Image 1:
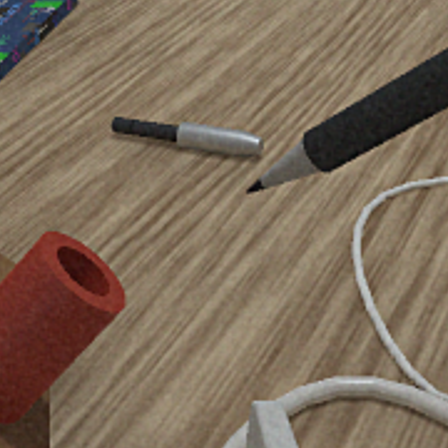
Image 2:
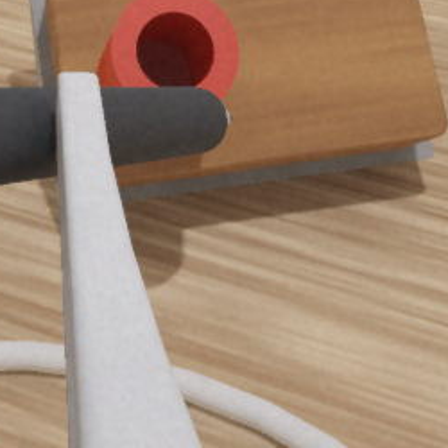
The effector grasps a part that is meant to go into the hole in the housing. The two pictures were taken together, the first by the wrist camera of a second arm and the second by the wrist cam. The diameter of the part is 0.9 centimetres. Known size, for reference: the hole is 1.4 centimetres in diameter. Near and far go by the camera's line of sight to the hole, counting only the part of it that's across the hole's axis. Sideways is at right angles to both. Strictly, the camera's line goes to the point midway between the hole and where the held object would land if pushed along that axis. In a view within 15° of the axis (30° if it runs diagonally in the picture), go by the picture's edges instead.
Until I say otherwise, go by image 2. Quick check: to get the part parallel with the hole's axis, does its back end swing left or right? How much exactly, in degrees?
Right, 24°
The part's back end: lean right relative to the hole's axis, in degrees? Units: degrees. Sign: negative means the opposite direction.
-24
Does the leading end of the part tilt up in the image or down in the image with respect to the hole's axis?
Up
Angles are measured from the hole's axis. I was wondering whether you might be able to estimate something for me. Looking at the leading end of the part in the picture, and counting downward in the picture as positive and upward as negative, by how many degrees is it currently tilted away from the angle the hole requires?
-7°
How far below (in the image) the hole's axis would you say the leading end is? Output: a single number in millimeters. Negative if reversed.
15.2
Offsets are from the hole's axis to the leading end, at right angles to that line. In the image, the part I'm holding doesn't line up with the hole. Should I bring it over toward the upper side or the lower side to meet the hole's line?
upper
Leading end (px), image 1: (248, 191)
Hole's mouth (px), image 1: (83, 270)
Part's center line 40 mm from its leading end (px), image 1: (413, 97)
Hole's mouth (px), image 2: (175, 51)
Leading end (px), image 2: (229, 117)
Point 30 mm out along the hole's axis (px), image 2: (198, 21)
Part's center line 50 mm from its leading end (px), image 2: (122, 125)
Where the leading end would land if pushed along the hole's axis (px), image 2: (198, 139)
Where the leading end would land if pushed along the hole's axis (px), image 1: (140, 305)
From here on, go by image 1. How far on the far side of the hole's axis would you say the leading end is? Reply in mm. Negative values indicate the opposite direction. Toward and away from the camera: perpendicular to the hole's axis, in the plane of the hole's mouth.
7.5
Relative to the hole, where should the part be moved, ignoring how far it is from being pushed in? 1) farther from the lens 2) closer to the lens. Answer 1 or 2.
2
